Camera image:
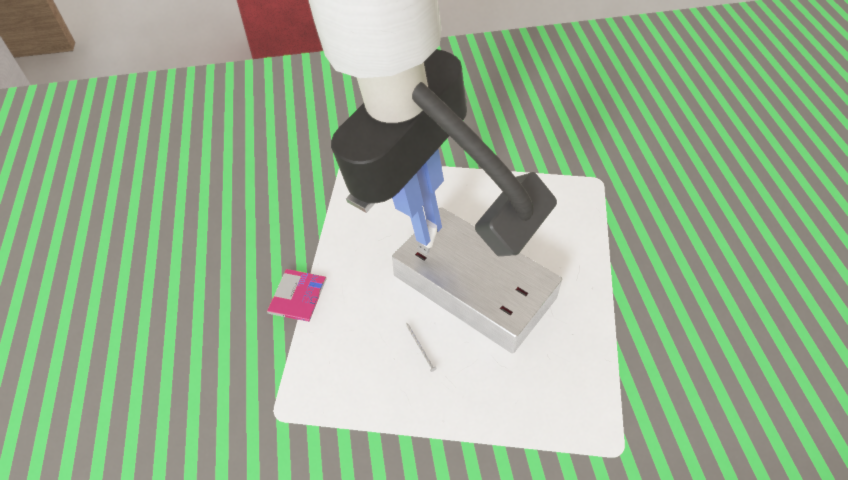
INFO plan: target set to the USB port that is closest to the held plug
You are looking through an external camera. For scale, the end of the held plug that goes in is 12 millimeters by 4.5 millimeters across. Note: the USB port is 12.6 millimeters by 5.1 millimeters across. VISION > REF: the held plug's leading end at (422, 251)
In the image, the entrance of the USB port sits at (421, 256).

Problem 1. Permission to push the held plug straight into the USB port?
Not yet. Swing the held plug's top 12° left and 6° to the near side, pivoting on its tip. Shift the held plug 2 mm left. Then push it straight in.
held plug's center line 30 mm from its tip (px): (428, 230)
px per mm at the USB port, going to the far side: 0.8
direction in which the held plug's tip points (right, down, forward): [-0.19, 0.68, 0.71]
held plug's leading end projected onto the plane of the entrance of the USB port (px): (423, 256)
